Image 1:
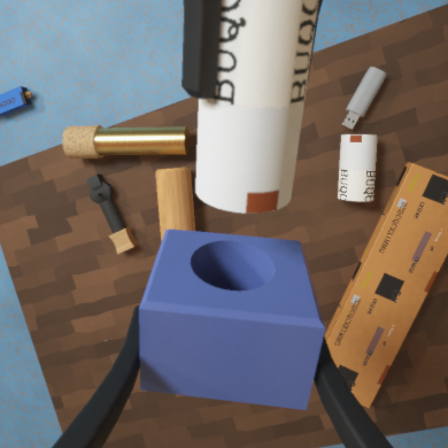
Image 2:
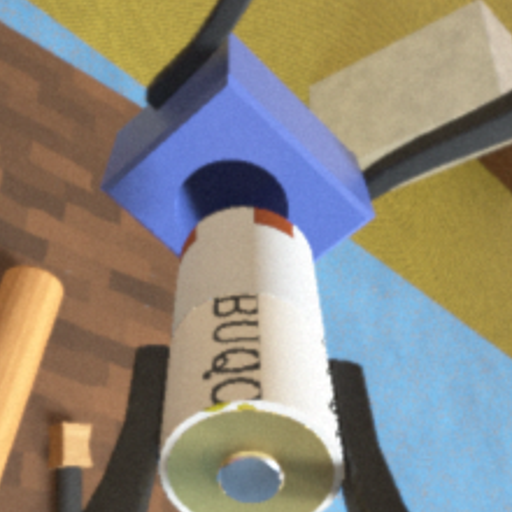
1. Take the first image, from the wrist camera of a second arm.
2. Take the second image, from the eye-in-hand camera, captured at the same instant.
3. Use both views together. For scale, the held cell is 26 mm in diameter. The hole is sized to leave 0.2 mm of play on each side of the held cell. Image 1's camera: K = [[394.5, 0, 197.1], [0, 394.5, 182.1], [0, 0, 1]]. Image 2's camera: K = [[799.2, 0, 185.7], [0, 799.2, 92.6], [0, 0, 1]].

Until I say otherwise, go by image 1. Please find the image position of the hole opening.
(232, 263)

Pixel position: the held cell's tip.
(242, 192)

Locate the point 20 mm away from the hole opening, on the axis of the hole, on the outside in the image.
(238, 206)

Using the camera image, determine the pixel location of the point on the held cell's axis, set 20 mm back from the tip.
(248, 121)

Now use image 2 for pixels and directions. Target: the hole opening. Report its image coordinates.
(231, 210)

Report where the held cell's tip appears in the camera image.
(245, 263)

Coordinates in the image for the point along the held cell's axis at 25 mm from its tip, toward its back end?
(247, 350)

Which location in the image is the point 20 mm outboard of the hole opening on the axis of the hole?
(231, 259)

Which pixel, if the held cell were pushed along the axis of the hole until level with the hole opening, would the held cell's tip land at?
(243, 196)

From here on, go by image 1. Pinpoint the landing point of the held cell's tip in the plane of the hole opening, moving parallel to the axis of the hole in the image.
(234, 272)

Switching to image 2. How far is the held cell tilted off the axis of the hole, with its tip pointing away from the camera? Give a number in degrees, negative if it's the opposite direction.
-1

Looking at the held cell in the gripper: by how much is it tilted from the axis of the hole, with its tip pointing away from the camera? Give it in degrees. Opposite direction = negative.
-1

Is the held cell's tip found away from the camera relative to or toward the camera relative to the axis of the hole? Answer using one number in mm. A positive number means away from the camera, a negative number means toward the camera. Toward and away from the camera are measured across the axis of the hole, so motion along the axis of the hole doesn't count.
-3.6

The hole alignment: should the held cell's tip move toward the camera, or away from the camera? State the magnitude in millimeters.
3.6 mm away

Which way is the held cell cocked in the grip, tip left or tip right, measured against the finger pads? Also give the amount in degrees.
0°
